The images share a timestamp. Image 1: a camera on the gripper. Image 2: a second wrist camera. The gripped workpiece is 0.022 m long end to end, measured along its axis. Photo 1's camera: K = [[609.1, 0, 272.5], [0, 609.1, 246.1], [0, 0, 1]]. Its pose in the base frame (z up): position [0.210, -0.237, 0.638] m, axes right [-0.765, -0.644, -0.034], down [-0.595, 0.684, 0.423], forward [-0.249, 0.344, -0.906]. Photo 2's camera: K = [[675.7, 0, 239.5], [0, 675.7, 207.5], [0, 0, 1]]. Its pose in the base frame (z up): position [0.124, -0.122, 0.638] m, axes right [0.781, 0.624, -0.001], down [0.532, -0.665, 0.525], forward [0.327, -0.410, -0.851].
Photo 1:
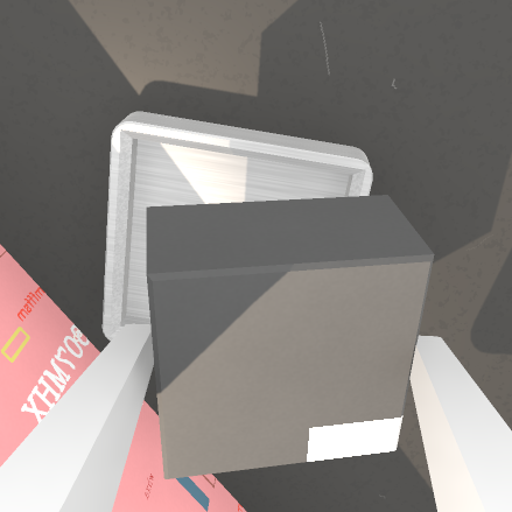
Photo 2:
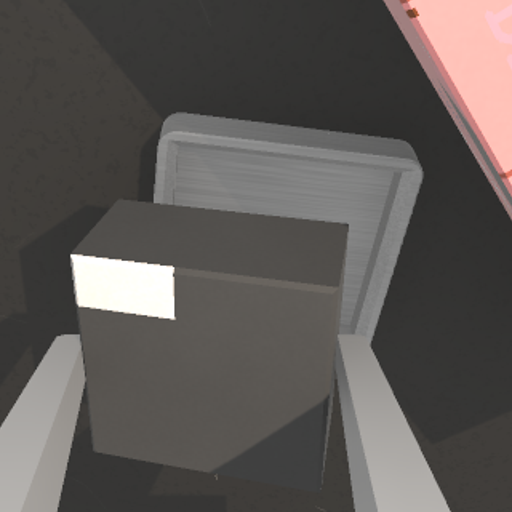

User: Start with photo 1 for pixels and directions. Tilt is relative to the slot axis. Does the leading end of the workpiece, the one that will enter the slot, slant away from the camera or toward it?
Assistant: toward

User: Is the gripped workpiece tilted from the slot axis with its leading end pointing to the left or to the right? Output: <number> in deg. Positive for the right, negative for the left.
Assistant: -13

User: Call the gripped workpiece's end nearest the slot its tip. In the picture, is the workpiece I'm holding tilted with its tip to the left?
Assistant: Yes

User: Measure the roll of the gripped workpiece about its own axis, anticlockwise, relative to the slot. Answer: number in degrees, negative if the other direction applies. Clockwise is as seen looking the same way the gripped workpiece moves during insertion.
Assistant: 8
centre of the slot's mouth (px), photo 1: (228, 259)
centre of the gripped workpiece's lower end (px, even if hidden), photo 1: (267, 298)
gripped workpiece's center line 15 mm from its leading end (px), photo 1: (281, 349)
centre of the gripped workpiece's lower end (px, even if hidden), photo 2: (230, 306)
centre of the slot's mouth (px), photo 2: (273, 256)
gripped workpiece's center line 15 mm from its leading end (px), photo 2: (211, 355)
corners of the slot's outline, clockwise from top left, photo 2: (177, 150), (404, 177), (354, 345), (160, 325)
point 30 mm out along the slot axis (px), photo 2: (281, 356)
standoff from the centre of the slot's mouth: 16 mm
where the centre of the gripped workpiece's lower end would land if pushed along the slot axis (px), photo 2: (231, 257)
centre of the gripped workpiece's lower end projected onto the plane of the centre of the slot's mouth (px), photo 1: (270, 260)
